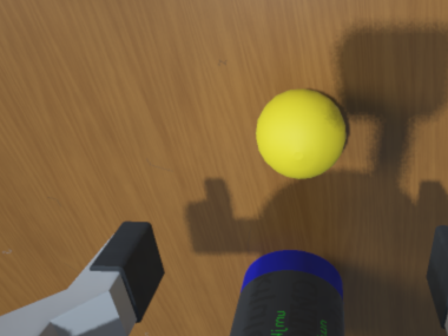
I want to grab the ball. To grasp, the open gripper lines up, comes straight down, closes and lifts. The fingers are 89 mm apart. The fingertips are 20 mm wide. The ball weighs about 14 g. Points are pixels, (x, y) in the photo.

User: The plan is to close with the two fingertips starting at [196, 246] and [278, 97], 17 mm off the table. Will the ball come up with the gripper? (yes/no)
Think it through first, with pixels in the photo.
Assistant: Way in: a finger hits the ball at [300, 124].
Answer: no
